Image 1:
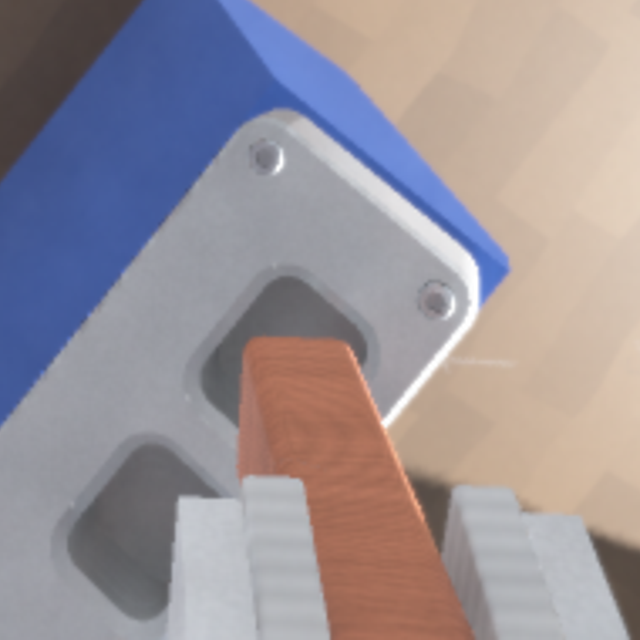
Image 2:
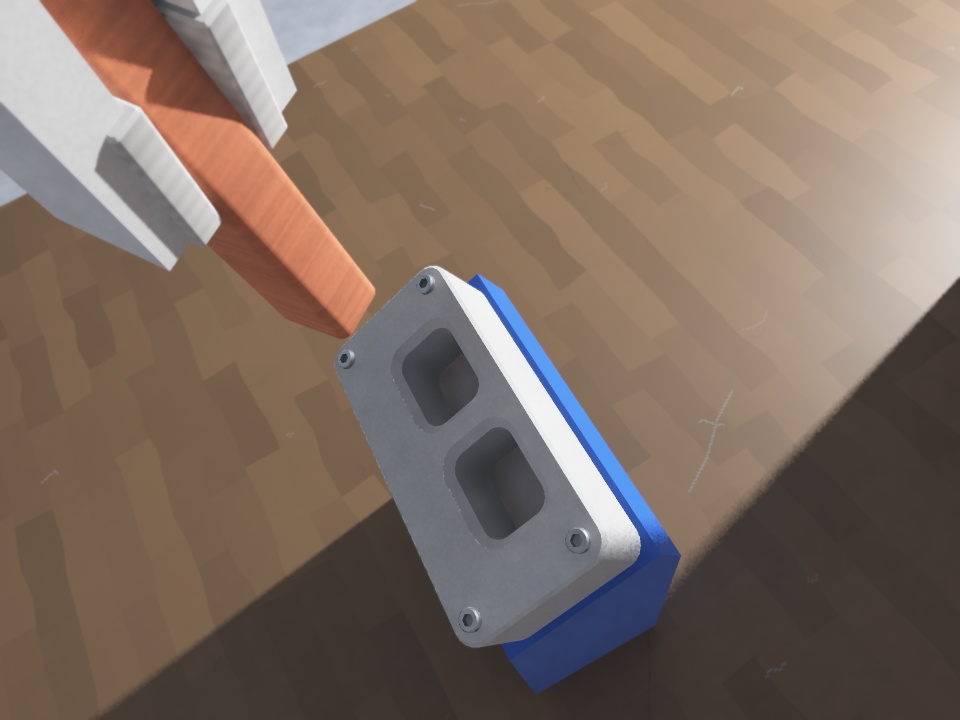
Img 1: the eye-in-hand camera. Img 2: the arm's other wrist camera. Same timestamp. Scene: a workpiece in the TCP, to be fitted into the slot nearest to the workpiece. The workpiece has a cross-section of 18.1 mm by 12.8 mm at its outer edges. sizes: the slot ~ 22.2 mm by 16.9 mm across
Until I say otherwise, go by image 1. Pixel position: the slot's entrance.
(280, 367)
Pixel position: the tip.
(294, 411)
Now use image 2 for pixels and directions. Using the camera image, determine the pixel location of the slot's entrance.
(434, 374)
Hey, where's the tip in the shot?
(329, 303)
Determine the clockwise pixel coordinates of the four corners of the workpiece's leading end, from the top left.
(312, 268), (377, 289), (347, 340), (282, 316)
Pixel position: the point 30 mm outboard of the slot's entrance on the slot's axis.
(348, 341)
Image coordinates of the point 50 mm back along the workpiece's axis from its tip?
(166, 125)
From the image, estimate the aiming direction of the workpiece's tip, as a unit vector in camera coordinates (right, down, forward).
[0.28, 0.44, 0.86]
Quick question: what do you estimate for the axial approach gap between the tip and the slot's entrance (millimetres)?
35.3 mm
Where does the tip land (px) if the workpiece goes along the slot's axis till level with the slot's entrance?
(431, 348)
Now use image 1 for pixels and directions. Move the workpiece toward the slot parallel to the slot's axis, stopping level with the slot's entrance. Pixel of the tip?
(324, 347)
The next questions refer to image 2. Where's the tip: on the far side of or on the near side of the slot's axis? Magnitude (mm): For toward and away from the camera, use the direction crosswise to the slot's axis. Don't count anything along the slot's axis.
far side, 3.9 mm
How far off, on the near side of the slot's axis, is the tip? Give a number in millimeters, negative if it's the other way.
-3.9
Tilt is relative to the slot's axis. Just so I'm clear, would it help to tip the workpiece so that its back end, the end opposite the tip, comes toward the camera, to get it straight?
No
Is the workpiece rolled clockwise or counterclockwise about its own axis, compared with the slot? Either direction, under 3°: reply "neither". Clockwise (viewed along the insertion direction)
counterclockwise
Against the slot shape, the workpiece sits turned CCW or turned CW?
CCW
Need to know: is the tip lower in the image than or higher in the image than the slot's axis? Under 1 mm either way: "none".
higher
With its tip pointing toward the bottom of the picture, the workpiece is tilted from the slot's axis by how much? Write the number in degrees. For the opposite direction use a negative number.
16
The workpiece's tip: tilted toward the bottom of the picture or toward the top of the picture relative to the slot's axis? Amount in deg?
down, 16°
